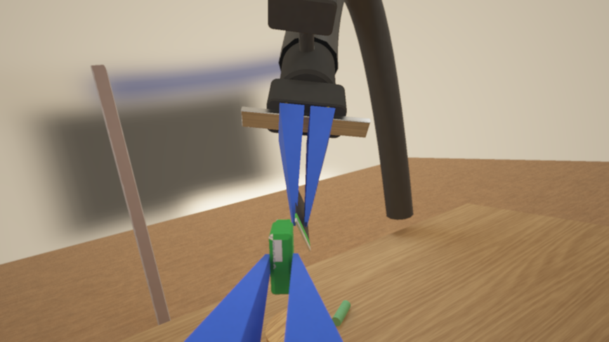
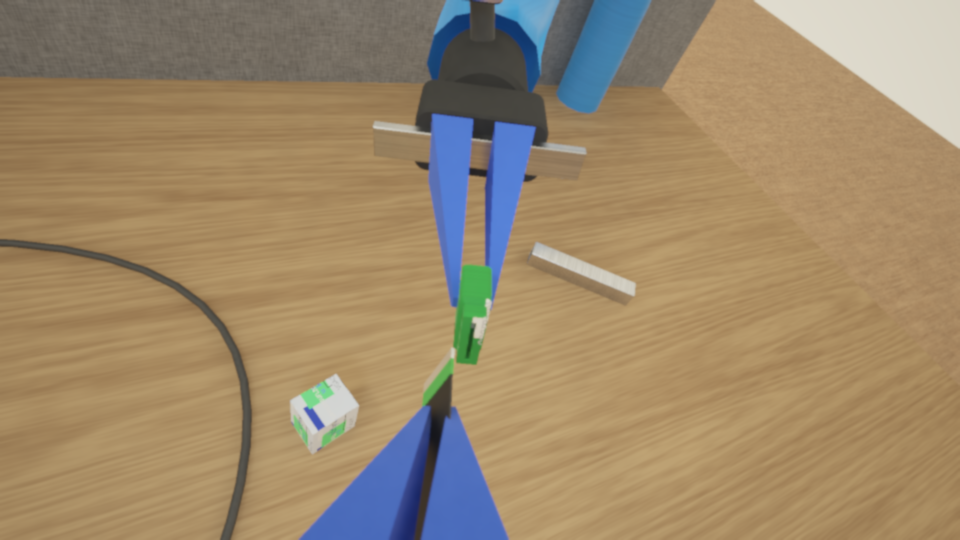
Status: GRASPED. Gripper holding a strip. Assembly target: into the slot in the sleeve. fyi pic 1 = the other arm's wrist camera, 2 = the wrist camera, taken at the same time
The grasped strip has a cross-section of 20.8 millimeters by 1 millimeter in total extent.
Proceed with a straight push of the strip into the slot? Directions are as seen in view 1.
No. Tilt the strip's tail end 6° farther from the camera, pivoting on its tip. Twist it 21° counterclockwise, as seen from its tail end. Move the strip 10.0 mm left. Then slide it straight in.
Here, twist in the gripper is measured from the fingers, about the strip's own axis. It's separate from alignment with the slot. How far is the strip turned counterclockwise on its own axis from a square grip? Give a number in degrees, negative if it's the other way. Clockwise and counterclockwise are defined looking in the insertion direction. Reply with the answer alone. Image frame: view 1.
-28
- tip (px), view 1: [302, 236]
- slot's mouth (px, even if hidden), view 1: [284, 243]
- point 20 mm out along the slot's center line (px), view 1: [286, 229]
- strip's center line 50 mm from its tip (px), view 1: [301, 200]
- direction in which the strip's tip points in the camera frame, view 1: [0.03, 0.31, -0.95]
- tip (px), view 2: [438, 366]
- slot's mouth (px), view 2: [470, 342]
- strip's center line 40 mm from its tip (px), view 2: [430, 488]
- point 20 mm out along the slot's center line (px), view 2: [467, 395]
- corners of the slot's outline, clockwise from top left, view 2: [471, 323], [476, 323], [469, 359], [464, 359]
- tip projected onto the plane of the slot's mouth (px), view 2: [441, 340]
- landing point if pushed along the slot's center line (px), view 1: [303, 244]
